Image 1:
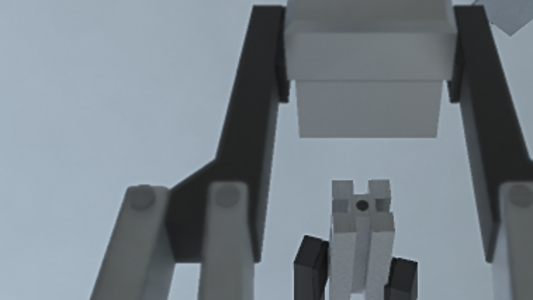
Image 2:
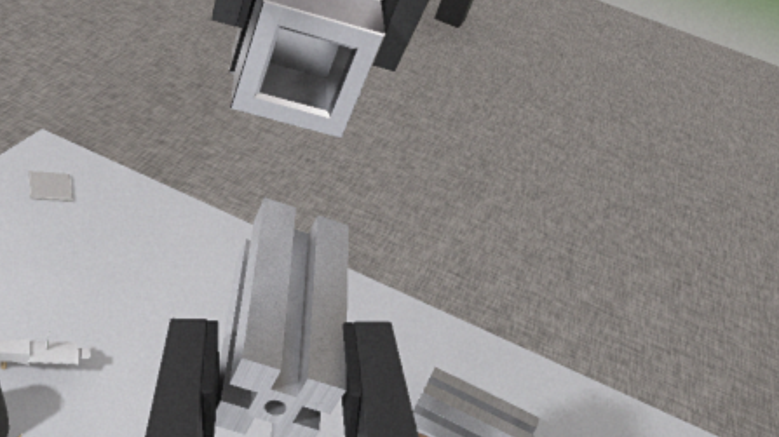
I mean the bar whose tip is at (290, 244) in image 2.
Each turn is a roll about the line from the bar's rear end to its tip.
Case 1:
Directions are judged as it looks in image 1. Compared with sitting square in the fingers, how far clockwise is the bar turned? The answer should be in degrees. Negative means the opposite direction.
-19

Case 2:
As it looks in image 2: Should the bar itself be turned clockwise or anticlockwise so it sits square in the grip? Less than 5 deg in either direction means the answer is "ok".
anticlockwise
